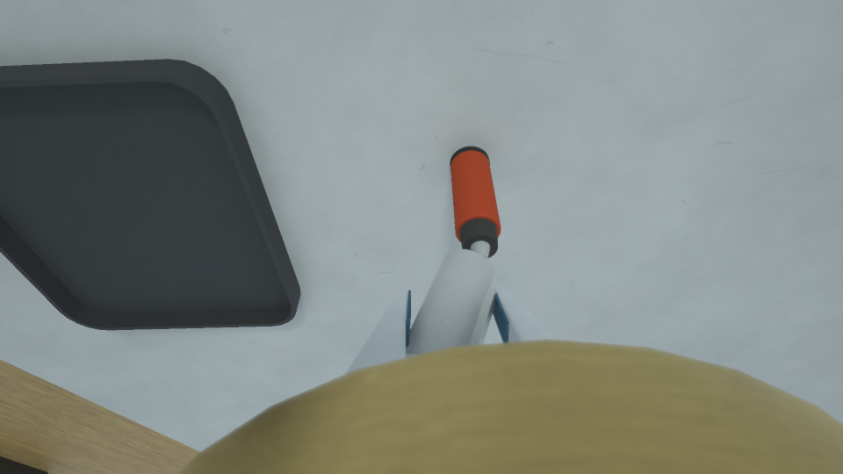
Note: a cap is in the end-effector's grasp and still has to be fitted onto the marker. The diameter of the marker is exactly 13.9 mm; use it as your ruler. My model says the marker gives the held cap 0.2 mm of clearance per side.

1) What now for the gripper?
Tilt the cap's tail end 19° to the right and 4° away from the viewer, pivoting on its leading end. Shift the cap 4.8 mm to the right and 2.6 mm away from the viewer. Then push it straight on.
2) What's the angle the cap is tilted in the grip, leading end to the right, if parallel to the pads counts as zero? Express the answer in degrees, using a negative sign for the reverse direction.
20
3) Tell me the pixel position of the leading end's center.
[468, 269]
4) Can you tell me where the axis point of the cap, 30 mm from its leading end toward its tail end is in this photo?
[439, 341]
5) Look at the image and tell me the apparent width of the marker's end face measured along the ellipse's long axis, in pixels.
12 px
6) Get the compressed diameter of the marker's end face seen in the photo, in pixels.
8 px
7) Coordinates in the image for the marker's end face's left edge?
[475, 259]
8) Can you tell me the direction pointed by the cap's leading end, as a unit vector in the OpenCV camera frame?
[0.34, -0.64, 0.69]
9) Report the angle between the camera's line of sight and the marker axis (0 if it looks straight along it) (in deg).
47°
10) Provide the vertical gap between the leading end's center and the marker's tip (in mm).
6.3 mm
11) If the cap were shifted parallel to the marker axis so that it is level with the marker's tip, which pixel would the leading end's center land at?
[467, 255]
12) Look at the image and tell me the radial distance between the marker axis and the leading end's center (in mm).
5.5 mm
